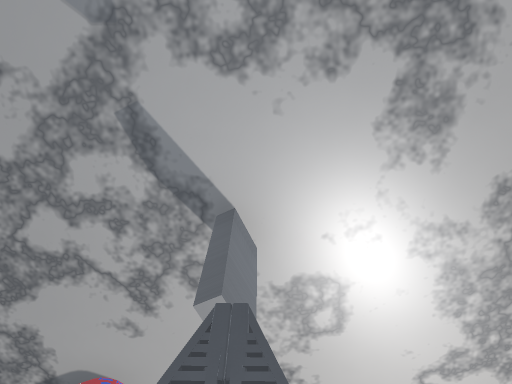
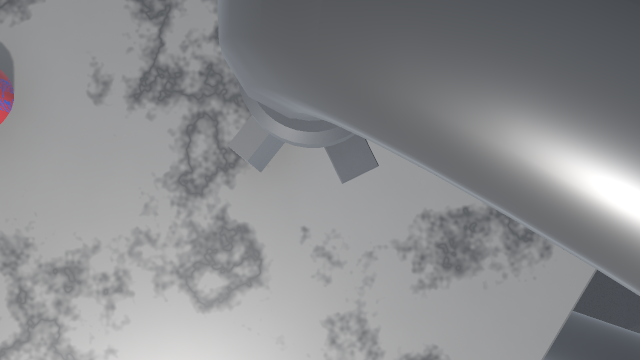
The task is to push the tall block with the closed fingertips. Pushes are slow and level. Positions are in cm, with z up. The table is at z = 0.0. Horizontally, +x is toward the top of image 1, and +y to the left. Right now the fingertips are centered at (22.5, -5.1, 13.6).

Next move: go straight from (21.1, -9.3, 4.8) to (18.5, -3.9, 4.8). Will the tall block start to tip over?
Yes.
